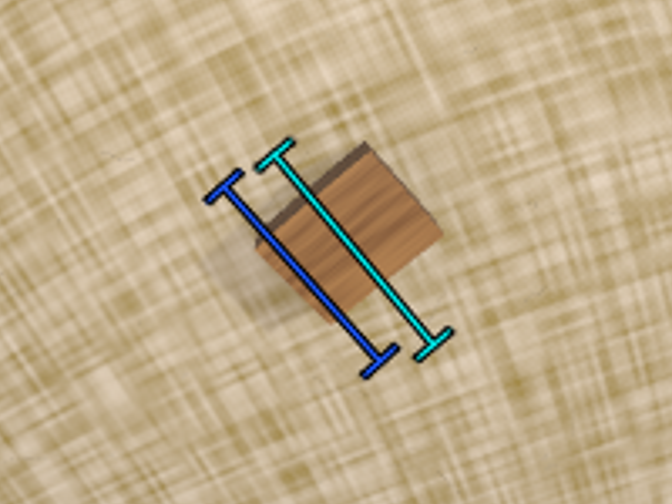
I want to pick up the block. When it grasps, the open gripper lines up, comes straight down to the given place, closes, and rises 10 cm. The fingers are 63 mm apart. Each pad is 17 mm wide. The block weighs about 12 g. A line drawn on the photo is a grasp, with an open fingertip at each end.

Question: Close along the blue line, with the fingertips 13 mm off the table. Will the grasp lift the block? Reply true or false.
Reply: true
